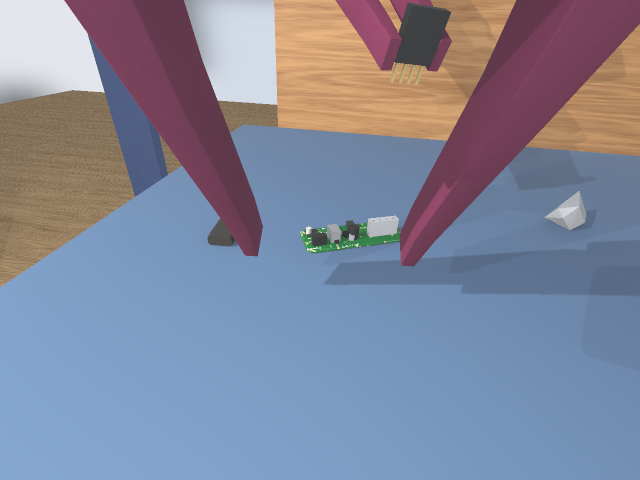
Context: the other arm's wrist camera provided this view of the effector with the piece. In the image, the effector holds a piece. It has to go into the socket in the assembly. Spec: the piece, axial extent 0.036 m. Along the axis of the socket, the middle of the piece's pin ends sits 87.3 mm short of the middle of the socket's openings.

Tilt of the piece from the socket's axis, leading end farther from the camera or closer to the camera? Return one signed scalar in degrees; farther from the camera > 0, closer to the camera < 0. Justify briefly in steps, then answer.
If it were straight, the piece would be seen about 83° from end-on
It's seen about 73° from end-on
Its upper end leans 83 - 73 = 10° closer to the camera, so its leading end points farther from the camera
Answer: 10
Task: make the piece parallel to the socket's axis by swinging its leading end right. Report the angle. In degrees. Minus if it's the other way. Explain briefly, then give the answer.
Leading end at (403, 83)
30 mm back along its center line: (424, 22)
If it were straight, that would be at (413, 19)
The difference has a component of 11.1 px right
At about 2.02 px/mm, that's 11.1 / 2.02 = 5.5 mm
Its upper end leans asin(5.5 / 30) = 11° that way, so its leading end points left
Answer: 11
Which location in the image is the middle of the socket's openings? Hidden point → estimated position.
(383, 219)
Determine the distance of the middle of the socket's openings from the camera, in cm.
23.8 cm
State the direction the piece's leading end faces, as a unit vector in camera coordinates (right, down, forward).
[-0.17, 0.68, 0.71]
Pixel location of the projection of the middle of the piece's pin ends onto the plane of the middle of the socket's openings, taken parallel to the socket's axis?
(382, 218)
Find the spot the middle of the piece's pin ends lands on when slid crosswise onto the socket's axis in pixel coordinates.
(405, 83)
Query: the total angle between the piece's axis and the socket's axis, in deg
15°
